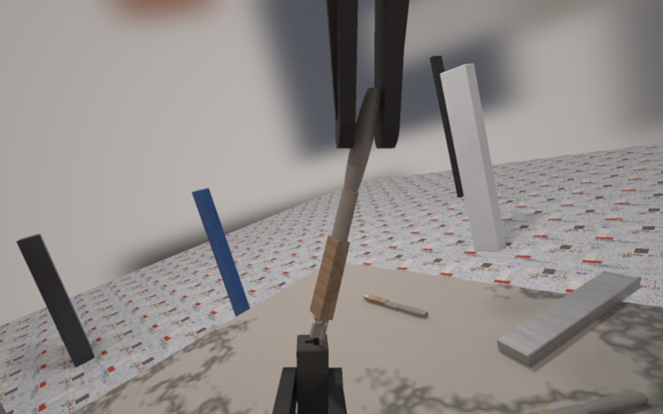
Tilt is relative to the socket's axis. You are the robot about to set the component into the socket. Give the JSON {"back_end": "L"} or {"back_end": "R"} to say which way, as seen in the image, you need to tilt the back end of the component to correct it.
{"back_end": "L"}

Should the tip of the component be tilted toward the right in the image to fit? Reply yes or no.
yes

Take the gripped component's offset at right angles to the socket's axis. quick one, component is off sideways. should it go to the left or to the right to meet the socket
to the left

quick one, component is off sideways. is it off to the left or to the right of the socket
to the right

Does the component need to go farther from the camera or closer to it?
Farther from the camera, by 3.3 mm.
